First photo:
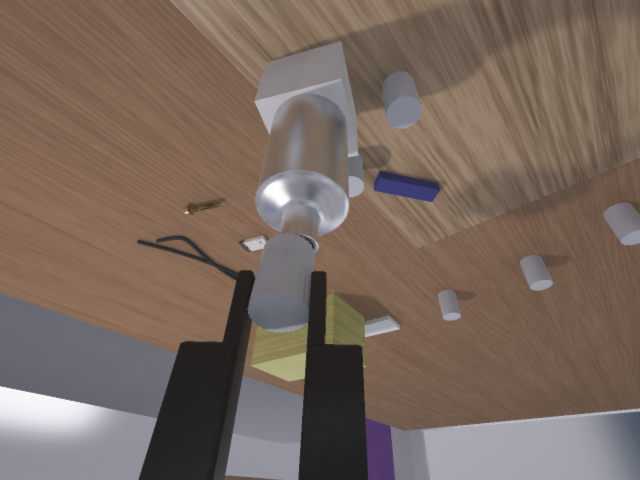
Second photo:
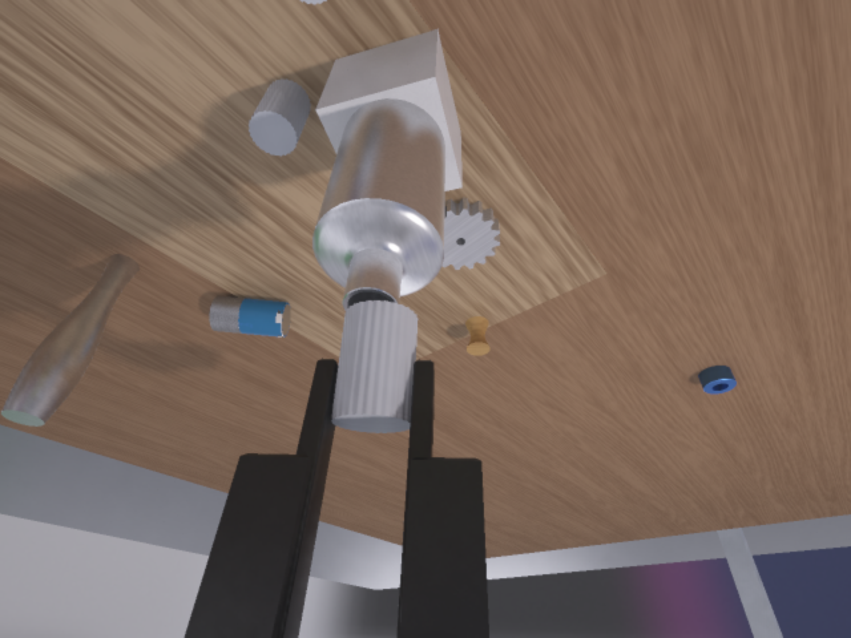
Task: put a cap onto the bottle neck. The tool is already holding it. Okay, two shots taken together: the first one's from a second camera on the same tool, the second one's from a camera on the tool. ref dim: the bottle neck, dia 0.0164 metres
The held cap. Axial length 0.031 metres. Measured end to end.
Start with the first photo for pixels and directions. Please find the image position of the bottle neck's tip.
(298, 247)
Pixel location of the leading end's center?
(288, 253)
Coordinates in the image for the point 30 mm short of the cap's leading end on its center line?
(279, 312)
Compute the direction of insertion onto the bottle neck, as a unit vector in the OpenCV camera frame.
[0.03, -0.78, 0.62]
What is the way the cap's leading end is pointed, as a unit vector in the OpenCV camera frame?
[0.03, -0.63, 0.78]
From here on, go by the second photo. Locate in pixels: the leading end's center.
(381, 317)
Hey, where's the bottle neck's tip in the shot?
(370, 307)
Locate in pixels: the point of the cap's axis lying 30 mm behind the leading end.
(372, 422)
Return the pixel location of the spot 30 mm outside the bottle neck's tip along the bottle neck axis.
(356, 398)
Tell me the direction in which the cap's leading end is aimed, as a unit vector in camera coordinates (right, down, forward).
[0.03, -0.90, 0.43]
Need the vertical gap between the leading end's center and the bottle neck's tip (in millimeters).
3.6 mm
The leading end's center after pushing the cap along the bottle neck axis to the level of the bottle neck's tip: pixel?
(382, 308)
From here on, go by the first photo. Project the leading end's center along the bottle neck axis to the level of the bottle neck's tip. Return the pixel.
(289, 246)
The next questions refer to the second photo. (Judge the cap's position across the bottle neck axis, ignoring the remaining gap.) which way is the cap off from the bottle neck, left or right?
right
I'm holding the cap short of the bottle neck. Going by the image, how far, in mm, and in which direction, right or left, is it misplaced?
3.6 mm, right
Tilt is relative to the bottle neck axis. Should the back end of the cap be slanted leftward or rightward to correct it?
It should be slanted leftward.
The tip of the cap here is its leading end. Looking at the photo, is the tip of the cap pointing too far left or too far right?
It's pointing too far left.
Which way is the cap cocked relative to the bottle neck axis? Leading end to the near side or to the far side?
near side
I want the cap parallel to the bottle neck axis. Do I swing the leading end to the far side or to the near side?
far side
